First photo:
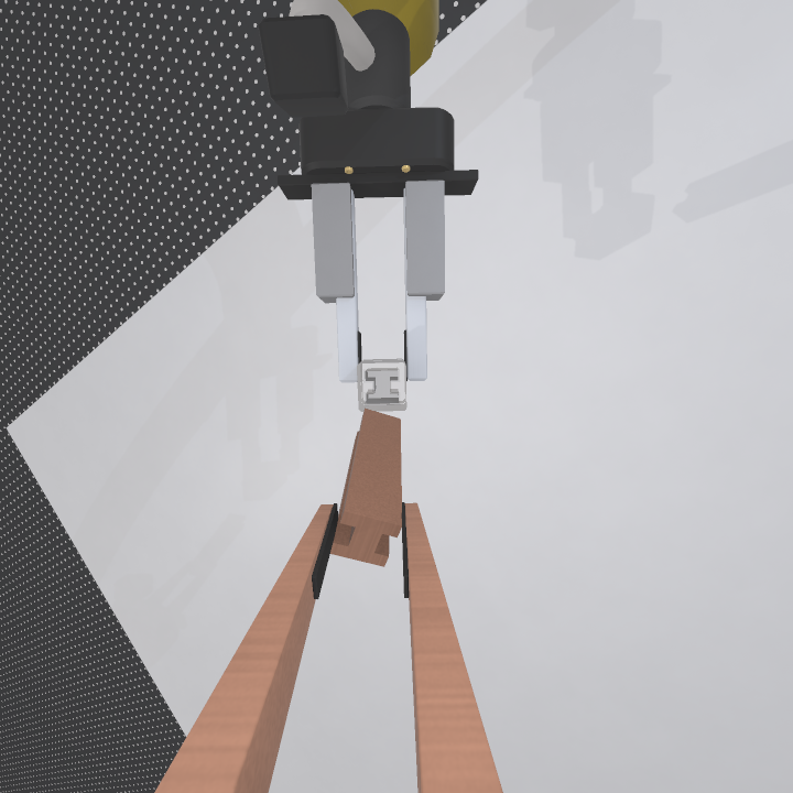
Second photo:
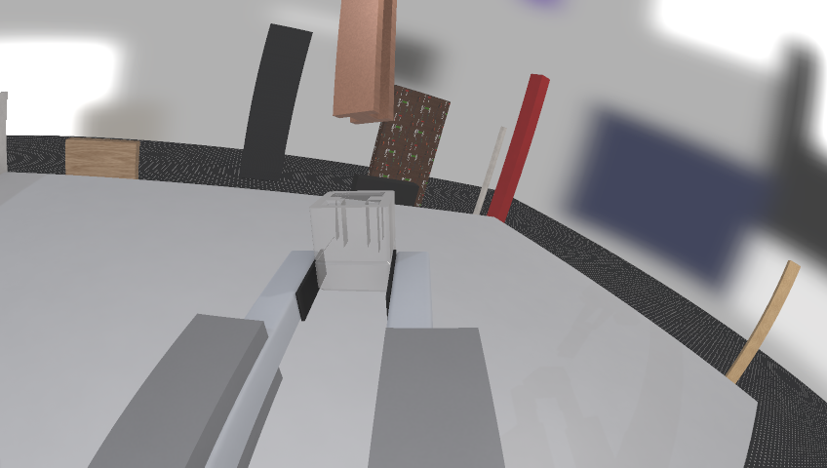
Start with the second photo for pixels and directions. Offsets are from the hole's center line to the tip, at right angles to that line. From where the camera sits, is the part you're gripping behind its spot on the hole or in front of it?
Behind
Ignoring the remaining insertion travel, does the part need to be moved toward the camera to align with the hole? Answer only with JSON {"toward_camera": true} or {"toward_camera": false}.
{"toward_camera": true}
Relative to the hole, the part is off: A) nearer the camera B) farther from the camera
B
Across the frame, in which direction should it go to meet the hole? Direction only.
left
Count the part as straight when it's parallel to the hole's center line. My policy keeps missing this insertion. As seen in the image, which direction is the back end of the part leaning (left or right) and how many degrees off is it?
Right, 3 degrees
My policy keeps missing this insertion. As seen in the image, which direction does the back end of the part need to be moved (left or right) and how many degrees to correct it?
Left, 3 degrees
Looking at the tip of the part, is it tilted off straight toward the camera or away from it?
Toward
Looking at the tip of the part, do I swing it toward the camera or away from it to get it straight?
Away
